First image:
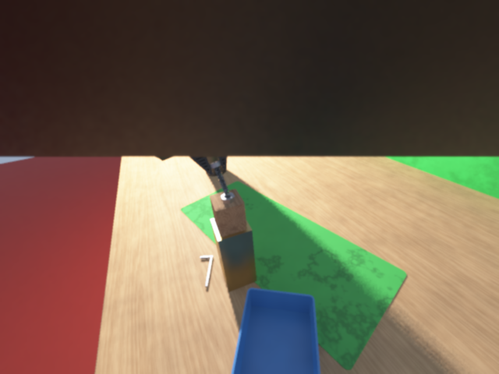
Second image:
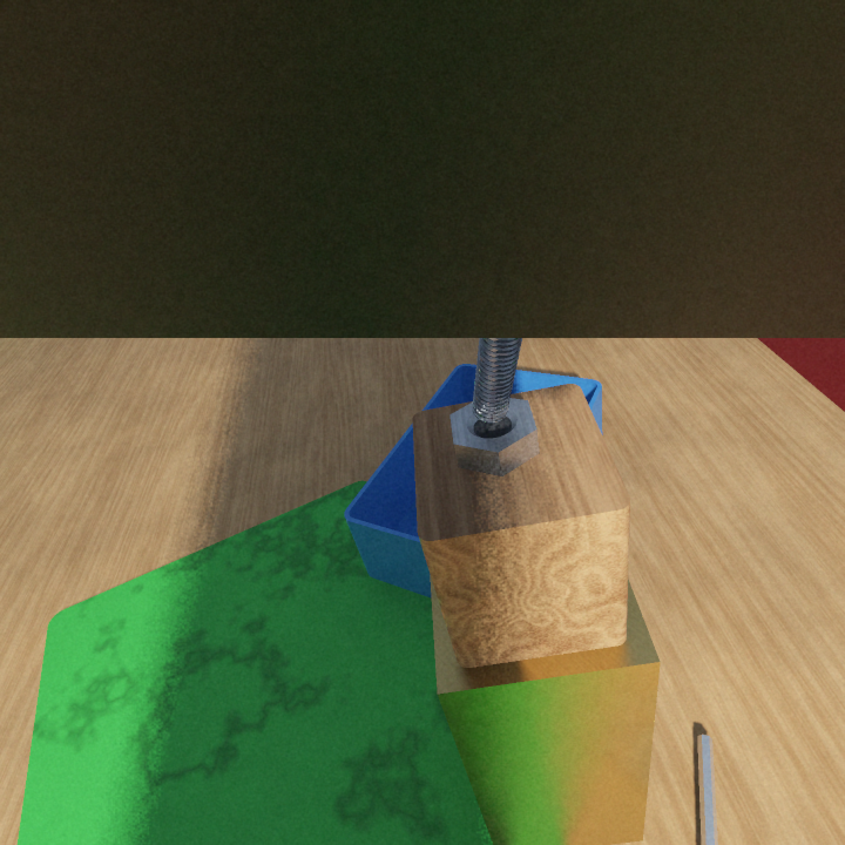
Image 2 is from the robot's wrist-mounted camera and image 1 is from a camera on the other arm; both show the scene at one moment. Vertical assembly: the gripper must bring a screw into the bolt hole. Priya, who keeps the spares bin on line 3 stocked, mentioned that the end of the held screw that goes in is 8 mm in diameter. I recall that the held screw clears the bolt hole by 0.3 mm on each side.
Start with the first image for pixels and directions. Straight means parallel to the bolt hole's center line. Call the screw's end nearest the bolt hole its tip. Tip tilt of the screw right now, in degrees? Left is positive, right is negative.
-13°

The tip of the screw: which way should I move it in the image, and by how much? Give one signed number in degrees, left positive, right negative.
13°

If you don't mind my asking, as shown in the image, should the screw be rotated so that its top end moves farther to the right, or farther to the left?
Its top end should move 13° farther to the right.

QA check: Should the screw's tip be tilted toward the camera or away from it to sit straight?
The tip should be tilted 17° away from the camera.

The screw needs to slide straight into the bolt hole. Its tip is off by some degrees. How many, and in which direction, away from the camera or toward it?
17 degrees, toward the camera.

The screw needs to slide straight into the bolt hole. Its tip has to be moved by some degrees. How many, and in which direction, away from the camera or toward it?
17 degrees, away from the camera.
